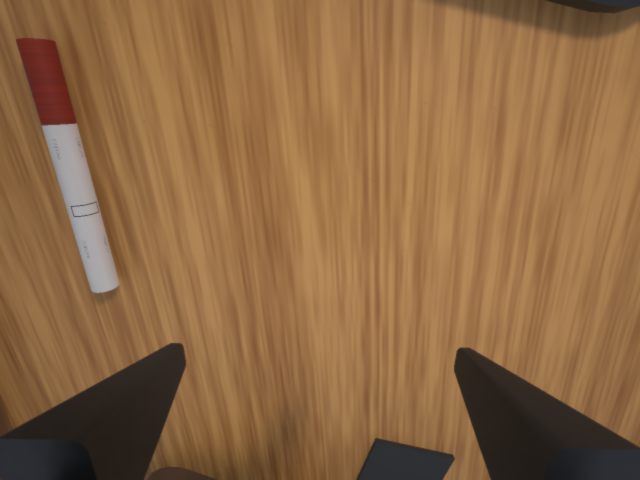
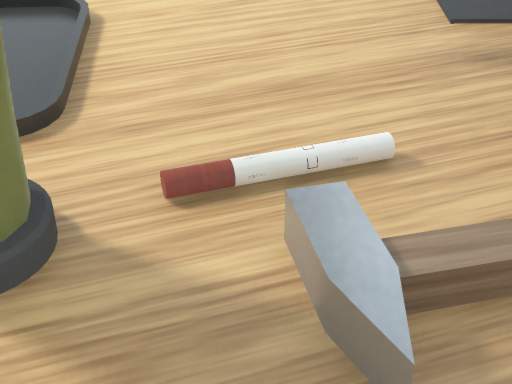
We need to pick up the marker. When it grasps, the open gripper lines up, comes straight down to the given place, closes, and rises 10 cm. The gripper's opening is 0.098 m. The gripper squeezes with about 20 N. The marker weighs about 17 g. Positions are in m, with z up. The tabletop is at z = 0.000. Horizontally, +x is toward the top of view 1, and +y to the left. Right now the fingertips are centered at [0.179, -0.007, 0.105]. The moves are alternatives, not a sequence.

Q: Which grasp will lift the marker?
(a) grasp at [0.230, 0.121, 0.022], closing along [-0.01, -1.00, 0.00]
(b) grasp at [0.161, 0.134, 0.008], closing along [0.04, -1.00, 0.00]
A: (b)
